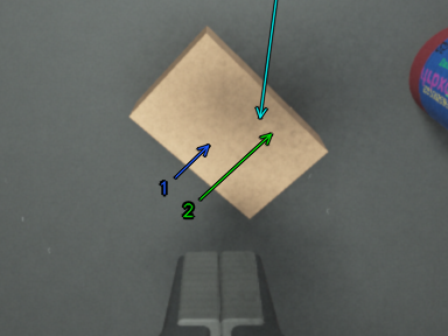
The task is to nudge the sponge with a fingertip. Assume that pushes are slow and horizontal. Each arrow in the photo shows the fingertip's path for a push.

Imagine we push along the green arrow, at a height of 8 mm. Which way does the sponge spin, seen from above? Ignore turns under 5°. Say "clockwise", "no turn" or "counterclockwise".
counterclockwise
